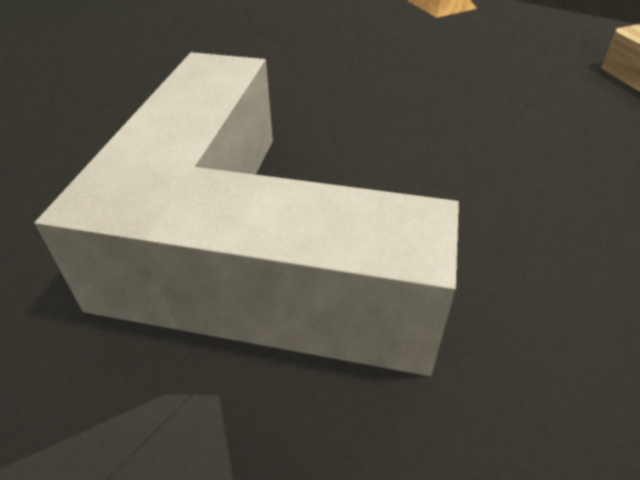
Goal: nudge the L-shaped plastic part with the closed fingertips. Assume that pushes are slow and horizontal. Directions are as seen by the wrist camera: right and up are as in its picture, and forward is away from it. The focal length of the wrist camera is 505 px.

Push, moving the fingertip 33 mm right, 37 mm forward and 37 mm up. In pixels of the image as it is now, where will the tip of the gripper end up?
[341, 232]

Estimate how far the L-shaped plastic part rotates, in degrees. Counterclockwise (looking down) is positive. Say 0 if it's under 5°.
31
